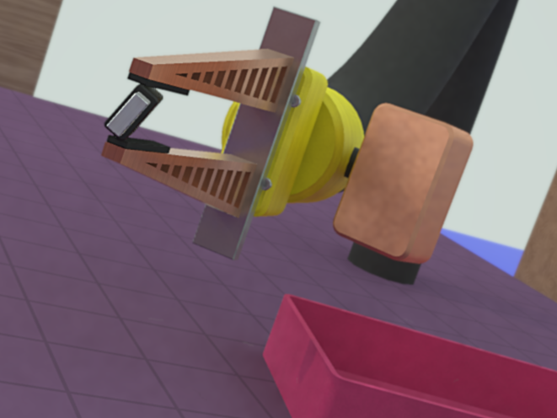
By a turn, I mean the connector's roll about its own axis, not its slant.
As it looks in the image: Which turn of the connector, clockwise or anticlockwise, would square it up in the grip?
Anticlockwise

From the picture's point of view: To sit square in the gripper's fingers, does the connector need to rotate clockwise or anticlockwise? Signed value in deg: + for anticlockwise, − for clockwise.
23
